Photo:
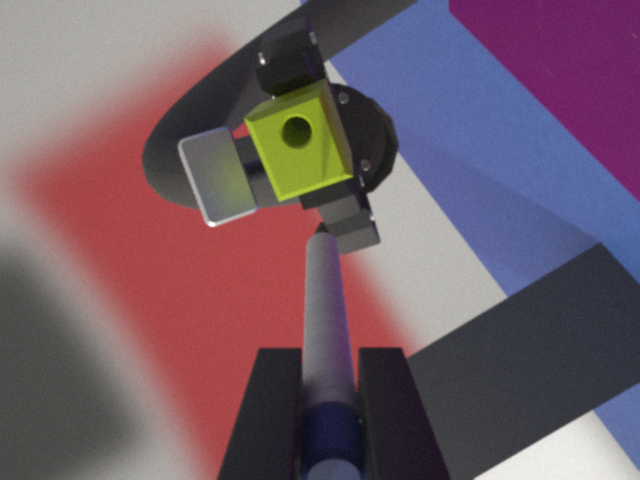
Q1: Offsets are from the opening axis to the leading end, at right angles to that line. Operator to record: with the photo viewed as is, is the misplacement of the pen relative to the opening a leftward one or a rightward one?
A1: Rightward
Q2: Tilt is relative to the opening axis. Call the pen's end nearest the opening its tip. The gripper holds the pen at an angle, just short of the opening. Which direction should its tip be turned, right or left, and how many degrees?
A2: Right, 3 degrees
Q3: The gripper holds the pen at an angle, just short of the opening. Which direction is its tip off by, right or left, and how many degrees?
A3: Left, 3 degrees
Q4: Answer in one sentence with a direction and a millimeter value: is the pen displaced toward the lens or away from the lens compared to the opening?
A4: It is displaced 25.3 mm away from the lens.
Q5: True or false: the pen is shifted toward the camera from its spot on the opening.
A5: False
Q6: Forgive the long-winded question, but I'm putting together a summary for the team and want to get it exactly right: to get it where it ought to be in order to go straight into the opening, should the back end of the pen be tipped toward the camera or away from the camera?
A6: Away
